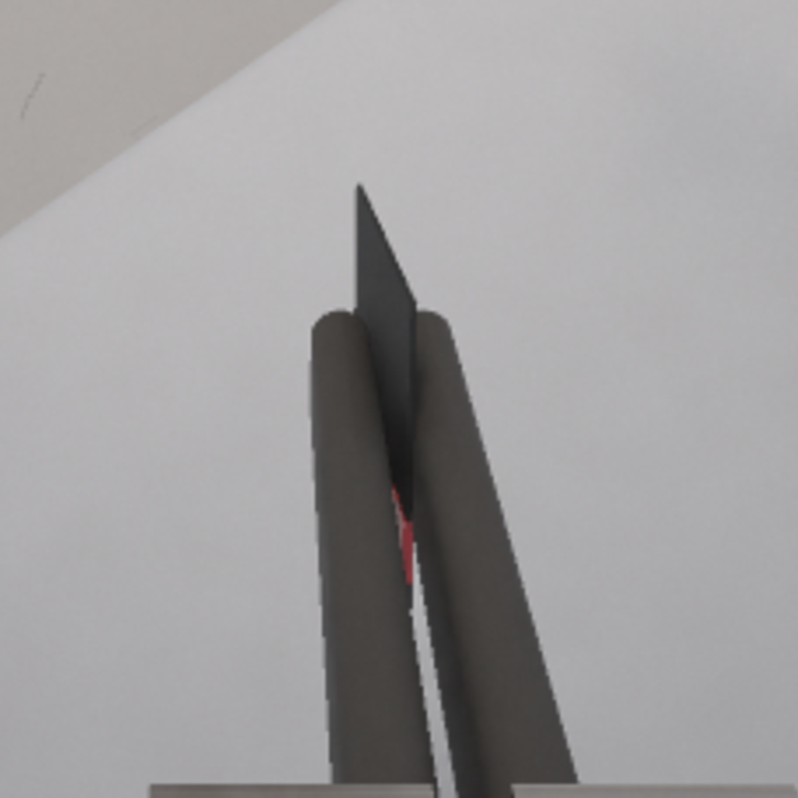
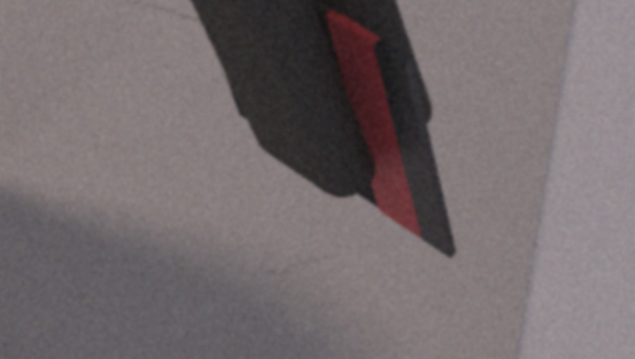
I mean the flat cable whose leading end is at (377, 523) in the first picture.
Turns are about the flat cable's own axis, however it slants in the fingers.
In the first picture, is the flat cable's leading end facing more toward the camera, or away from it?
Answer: away
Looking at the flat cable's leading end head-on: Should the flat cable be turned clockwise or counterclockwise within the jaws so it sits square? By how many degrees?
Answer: 6° counterclockwise
